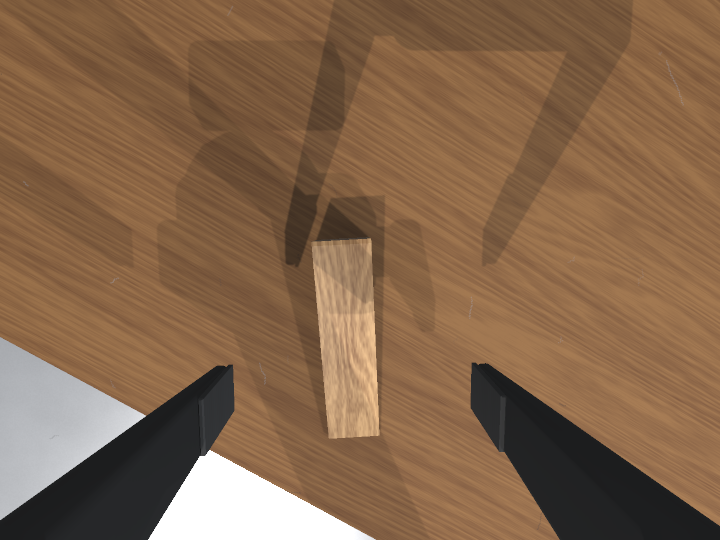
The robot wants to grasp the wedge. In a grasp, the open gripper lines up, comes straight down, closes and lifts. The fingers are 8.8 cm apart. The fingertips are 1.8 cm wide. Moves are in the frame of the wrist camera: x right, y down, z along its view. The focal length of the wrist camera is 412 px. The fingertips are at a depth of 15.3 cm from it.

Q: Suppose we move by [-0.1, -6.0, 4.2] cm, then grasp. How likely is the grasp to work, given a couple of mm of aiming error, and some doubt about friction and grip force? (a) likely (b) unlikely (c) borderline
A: a
